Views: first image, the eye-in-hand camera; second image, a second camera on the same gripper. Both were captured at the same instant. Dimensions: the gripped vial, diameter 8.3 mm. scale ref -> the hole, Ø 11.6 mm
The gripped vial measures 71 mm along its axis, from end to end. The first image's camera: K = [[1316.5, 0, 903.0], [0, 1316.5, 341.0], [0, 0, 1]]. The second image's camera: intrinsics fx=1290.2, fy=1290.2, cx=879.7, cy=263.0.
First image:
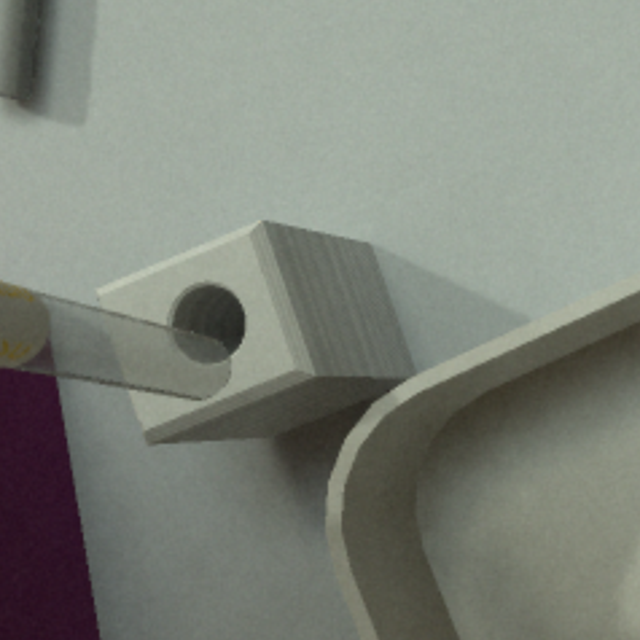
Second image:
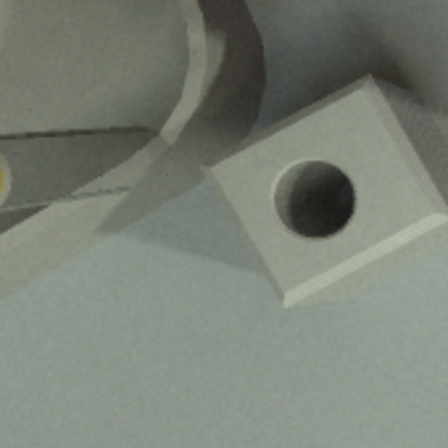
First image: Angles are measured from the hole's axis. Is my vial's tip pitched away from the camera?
Yes.
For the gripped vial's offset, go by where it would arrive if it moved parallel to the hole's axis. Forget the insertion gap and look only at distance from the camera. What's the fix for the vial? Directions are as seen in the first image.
Move it away from the camera.
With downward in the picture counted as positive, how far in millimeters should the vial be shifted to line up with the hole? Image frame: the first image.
-6.1 mm
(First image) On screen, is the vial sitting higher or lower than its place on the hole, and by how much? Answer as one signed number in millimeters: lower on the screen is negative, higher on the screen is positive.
-6.1 mm
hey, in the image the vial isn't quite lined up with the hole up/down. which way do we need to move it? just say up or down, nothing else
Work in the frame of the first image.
up
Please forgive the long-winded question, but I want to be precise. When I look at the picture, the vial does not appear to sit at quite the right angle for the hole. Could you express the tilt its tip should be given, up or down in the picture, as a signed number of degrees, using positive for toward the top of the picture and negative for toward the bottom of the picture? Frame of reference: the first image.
+6°
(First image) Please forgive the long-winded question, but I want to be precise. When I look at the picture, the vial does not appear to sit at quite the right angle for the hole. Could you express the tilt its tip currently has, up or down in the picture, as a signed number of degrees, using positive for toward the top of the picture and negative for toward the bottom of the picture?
-6°
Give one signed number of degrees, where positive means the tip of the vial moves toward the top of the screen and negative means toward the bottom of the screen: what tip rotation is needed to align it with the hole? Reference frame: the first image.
6
